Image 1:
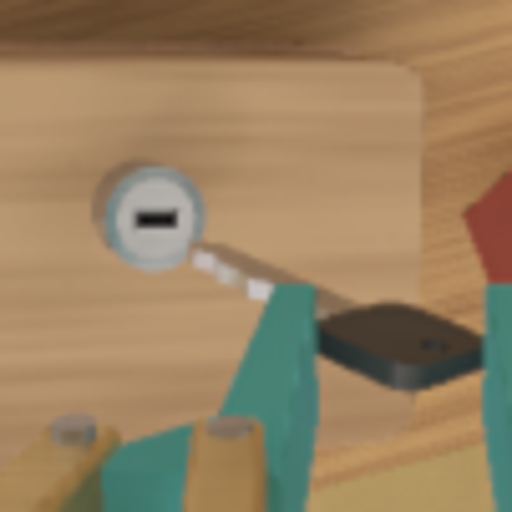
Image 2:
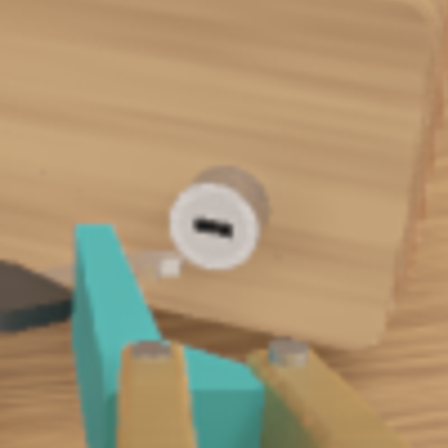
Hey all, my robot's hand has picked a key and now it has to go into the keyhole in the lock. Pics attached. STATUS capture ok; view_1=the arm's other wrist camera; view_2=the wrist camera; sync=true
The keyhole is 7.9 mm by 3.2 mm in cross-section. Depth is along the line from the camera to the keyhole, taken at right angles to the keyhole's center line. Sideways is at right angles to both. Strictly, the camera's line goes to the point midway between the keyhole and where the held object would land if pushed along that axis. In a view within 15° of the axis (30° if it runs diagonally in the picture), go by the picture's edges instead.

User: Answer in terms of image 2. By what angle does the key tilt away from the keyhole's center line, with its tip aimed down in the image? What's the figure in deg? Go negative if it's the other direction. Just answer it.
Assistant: 10

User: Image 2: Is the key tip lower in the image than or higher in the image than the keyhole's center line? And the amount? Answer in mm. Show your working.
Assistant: Tip at (180, 261), keyhole at (213, 227)
Gap along the axis ≈ 21.0 mm
Pushed straight in, it lands at (211, 219)
Its miss has a component of 7.7 px up in the image
Scale that way ≈ 4.8 px/mm
Offset = 7.7 / 4.8 = 1.6 mm
Answer: Higher, 1.6 mm
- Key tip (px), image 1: (192, 250)
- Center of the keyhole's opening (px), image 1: (155, 219)
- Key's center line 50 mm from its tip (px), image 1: (439, 361)
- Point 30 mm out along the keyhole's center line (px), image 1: (206, 250)
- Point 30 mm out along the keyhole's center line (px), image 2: (167, 290)
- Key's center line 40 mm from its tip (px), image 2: (14, 292)
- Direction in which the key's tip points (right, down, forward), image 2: [0.74, -0.07, 0.67]
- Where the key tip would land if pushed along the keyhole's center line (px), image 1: (158, 228)
